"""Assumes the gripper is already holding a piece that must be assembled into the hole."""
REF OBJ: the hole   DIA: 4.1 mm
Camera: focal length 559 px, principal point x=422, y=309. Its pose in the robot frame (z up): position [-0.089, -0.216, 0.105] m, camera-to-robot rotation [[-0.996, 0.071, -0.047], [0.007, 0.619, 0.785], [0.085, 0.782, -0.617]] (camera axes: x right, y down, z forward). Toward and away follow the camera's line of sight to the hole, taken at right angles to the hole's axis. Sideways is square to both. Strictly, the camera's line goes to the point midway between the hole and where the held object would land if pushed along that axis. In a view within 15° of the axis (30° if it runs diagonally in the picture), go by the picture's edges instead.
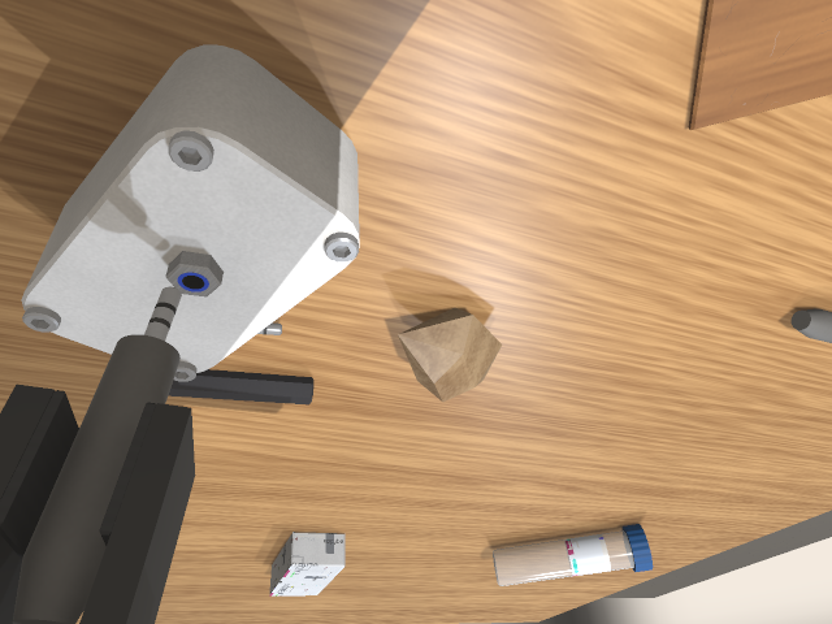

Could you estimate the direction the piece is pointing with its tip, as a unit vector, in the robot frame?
[-0.08, 0.03, -1.00]

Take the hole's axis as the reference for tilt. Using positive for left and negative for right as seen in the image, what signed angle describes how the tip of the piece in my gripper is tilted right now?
-5°

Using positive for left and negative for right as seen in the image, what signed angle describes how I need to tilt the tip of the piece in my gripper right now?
5°

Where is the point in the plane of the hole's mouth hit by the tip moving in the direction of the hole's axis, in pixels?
x=176, y=274

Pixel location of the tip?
x=172, y=291

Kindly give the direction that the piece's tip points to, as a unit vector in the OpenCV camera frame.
[0.00, -0.77, 0.64]

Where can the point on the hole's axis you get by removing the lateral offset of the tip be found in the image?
x=189, y=298

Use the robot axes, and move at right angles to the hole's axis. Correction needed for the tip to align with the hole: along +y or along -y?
+y

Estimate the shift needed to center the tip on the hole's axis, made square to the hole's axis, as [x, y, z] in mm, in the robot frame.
[-2.3, 2.4, 0.0]

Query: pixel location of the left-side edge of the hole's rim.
x=182, y=279

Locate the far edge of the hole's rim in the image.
x=191, y=288

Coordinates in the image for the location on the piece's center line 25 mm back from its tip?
x=126, y=410

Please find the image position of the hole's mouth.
x=193, y=282

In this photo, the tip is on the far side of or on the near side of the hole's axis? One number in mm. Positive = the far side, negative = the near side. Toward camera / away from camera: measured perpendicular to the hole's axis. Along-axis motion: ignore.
-1.1

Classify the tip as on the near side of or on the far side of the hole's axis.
near side

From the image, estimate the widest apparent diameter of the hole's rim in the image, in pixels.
23

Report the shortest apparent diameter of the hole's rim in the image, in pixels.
13

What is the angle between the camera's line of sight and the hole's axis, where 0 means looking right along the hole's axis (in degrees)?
50

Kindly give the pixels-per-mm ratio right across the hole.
5.6

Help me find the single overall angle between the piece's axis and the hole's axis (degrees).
5
